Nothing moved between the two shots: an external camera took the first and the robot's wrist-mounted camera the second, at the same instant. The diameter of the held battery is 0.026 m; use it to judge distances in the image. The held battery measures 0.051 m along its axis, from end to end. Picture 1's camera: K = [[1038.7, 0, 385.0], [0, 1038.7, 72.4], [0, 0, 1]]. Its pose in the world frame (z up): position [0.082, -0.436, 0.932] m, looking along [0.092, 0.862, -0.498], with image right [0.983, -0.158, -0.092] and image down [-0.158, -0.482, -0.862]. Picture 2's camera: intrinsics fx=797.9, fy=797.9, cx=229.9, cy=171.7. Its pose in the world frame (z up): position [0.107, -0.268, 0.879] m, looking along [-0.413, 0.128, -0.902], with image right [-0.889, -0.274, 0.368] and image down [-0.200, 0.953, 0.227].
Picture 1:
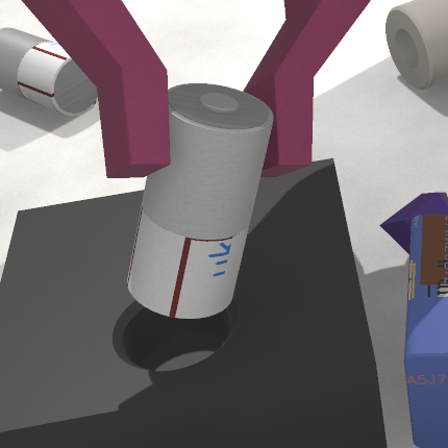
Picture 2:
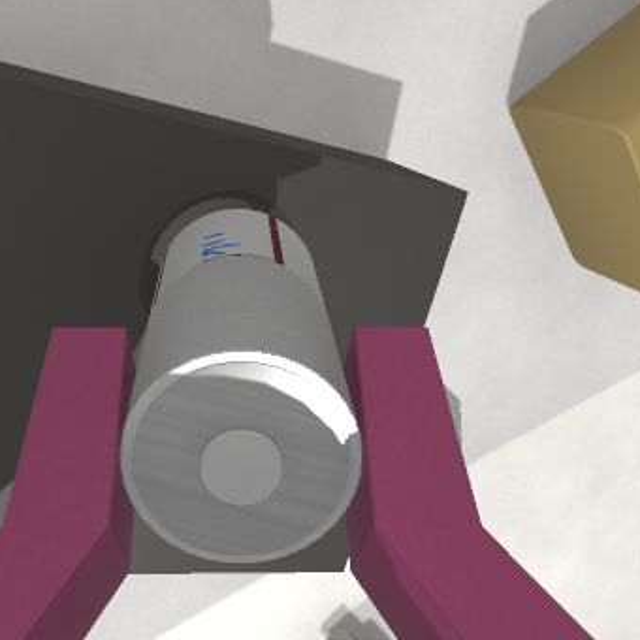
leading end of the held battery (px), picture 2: (237, 282)
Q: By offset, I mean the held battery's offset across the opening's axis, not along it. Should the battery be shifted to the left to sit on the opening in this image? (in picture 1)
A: Yes
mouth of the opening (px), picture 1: (175, 324)
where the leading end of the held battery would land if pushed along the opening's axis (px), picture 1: (190, 329)
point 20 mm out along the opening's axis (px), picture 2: (268, 316)
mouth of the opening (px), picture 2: (223, 274)
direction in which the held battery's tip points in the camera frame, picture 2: [0.00, -0.25, 0.97]
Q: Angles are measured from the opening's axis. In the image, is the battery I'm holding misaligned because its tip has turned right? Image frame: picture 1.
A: No
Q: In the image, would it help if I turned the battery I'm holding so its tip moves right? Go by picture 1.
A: Yes
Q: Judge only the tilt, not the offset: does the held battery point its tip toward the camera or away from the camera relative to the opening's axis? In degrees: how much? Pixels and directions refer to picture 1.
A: toward, 3.0°
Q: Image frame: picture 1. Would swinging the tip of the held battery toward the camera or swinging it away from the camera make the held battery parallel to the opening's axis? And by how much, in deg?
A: away, 3.0°
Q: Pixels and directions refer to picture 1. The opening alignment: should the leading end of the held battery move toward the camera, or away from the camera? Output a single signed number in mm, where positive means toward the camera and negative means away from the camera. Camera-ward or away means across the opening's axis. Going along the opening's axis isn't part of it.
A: -3.5
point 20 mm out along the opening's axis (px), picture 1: (159, 263)
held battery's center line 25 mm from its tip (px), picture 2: (238, 352)
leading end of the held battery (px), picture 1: (180, 288)
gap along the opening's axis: 13.6 mm
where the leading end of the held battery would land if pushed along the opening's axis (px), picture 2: (209, 256)
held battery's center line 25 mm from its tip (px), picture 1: (198, 200)
